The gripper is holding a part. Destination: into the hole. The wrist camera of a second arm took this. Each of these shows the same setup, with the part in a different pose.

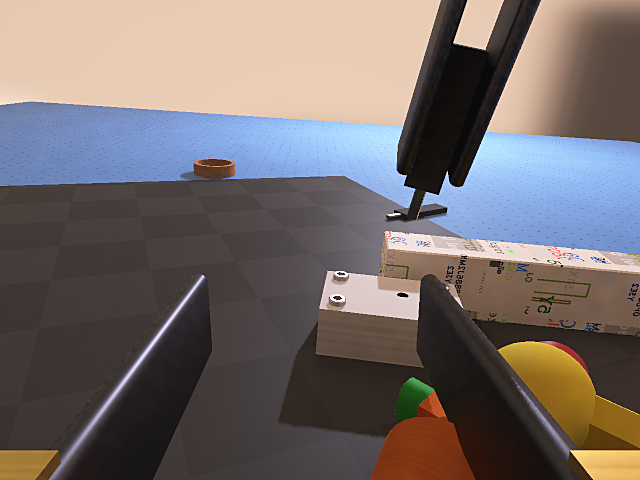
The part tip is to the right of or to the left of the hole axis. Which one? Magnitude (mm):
1.0 mm left
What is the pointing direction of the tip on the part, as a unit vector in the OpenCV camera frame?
[-0.17, 0.84, 0.52]

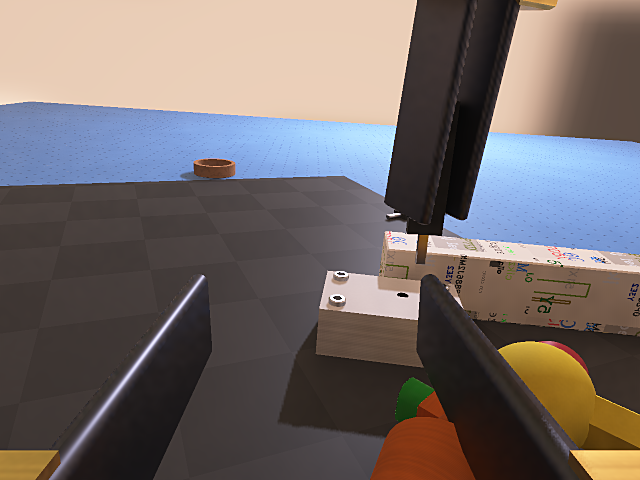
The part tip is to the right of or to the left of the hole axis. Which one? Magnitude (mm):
4.1 mm right
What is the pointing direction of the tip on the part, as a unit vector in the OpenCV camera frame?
[-0.03, 0.94, 0.35]

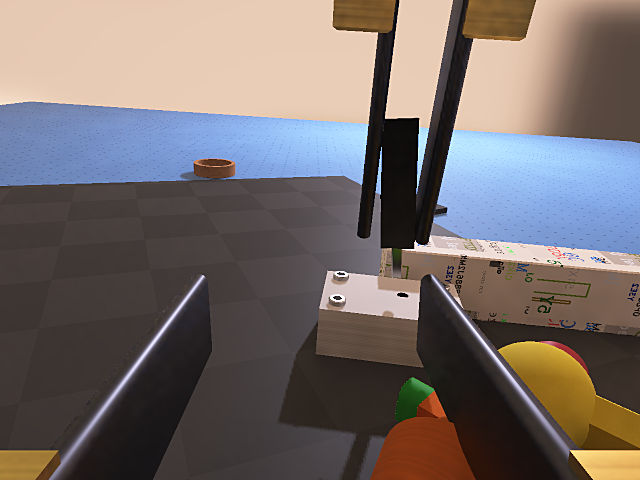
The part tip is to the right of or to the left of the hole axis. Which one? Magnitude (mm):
3.2 mm left
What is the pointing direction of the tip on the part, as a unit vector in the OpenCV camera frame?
[0.03, 0.95, 0.31]

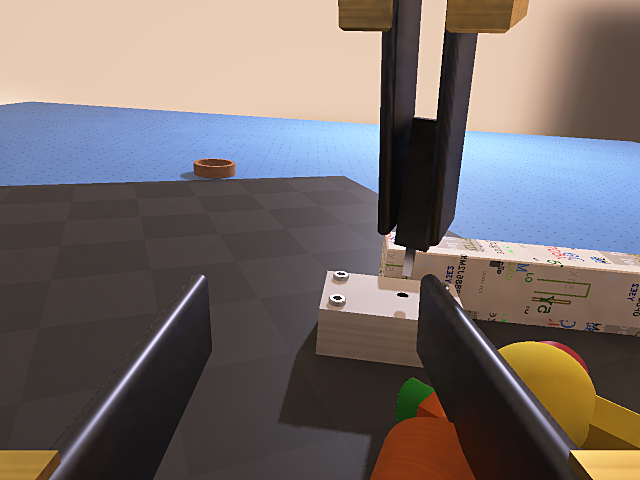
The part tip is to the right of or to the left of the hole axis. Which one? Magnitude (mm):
0.3 mm right
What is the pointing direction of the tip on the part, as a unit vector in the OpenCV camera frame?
[-0.07, 0.92, 0.39]

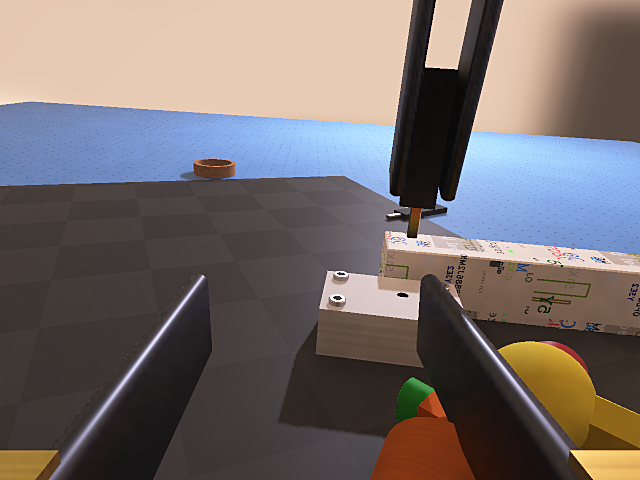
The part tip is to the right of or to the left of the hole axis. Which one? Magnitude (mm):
0.0 mm
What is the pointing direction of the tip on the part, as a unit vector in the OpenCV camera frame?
[-0.06, 0.93, 0.37]

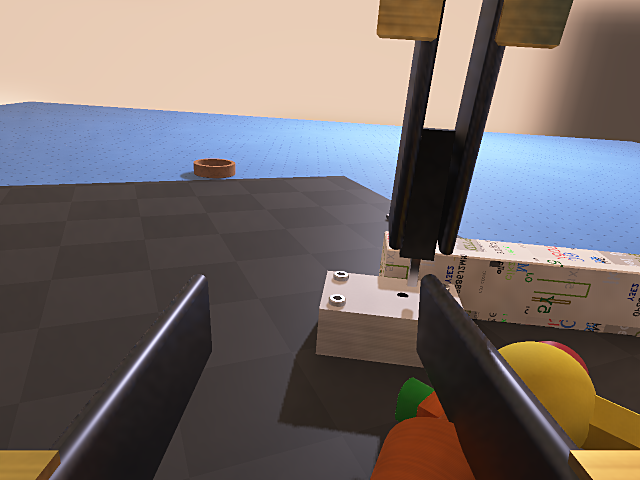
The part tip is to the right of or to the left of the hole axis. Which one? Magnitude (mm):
2.5 mm right
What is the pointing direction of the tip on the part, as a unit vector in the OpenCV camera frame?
[-0.06, 0.93, 0.38]
